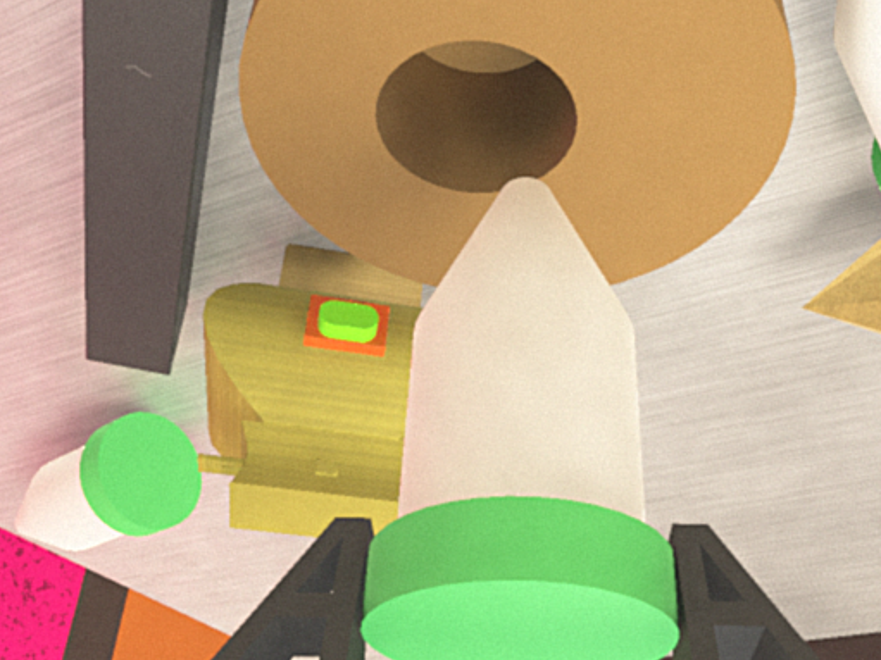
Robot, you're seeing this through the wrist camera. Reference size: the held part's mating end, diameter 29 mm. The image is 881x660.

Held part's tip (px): [525, 195]
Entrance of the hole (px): [476, 123]
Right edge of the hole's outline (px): [577, 126]
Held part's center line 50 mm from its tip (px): [521, 506]
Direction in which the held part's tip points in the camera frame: [0.02, -0.84, 0.54]
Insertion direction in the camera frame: [0.02, -0.84, 0.54]
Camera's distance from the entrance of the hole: 15.6 cm
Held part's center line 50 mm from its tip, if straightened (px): [521, 506]
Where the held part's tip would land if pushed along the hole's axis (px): [526, 135]
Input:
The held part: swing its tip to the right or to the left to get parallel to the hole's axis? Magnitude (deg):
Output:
0°
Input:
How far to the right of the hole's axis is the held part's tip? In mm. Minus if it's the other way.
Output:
7.7
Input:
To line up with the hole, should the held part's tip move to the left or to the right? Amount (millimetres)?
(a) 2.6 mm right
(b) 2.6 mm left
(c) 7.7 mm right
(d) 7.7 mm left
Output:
d
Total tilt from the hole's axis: 0°
